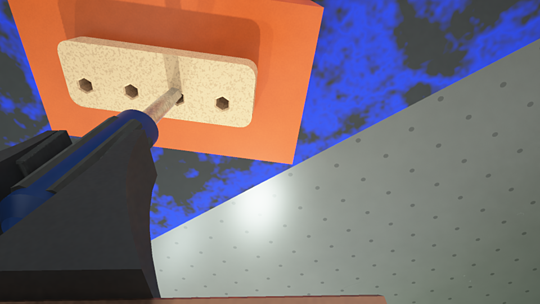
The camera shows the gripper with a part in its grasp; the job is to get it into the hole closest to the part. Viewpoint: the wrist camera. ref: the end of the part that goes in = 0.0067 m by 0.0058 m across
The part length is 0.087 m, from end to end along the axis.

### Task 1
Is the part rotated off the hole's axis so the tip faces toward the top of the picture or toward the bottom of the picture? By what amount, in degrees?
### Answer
1° down

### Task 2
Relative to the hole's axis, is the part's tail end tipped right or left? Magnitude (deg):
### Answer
1° right

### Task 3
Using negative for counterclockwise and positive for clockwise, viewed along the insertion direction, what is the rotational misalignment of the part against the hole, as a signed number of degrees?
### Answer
-20°

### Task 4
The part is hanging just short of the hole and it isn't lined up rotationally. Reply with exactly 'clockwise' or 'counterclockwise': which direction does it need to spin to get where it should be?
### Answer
clockwise

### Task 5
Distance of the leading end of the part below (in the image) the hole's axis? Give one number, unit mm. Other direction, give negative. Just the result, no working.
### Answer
-2.3

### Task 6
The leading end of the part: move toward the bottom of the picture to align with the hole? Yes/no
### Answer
yes
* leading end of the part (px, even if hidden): (175, 93)
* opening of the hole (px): (176, 97)
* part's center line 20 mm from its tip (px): (158, 108)
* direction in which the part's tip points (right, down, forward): [0.03, -0.50, 0.86]
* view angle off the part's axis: 27°

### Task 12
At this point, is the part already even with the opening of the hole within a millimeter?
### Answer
yes
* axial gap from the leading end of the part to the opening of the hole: 0.6 mm
